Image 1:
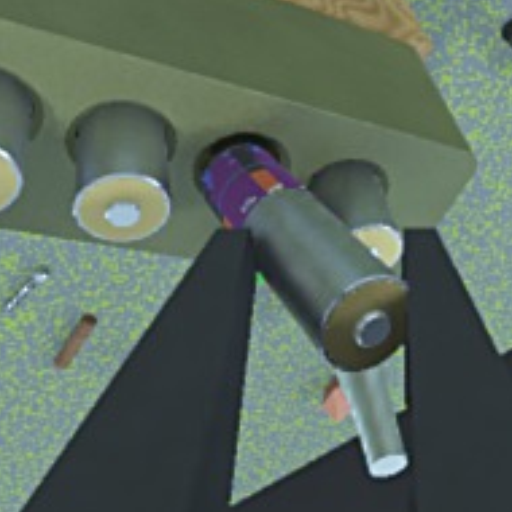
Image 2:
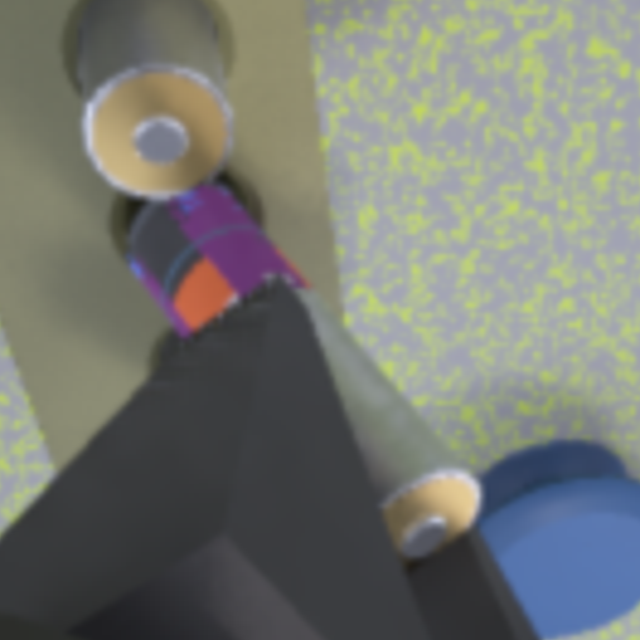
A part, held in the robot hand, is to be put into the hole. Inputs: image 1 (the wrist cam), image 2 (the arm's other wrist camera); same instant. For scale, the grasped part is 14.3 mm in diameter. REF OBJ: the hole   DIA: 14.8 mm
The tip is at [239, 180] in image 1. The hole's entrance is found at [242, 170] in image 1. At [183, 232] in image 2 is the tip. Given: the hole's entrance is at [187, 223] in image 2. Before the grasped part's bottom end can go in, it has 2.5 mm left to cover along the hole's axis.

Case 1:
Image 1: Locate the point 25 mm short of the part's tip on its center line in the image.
[293, 241]

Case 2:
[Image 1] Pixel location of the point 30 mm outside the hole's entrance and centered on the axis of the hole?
[266, 295]

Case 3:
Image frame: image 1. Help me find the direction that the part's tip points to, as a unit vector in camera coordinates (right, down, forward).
[-0.48, -0.35, 0.80]

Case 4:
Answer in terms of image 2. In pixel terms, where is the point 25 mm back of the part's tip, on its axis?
[288, 366]

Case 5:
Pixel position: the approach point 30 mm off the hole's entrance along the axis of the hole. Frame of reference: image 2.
[211, 396]

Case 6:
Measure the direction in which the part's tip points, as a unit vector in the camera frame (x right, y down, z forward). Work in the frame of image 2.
[-0.51, -0.65, 0.56]

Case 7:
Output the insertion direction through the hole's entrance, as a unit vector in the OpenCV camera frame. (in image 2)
[-0.16, -0.70, 0.69]

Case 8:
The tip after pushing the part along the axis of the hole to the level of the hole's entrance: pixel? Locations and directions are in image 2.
[181, 220]

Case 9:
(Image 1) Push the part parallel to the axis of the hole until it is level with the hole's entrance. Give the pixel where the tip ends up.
[237, 171]

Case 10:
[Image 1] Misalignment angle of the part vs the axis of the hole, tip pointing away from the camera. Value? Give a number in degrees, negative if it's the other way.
+16

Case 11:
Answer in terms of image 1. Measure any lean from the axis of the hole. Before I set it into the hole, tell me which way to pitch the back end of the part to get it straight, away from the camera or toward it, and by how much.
Away from the camera by 16°

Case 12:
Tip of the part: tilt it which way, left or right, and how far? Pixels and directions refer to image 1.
15° to the right

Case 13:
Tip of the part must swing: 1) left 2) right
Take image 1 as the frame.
2
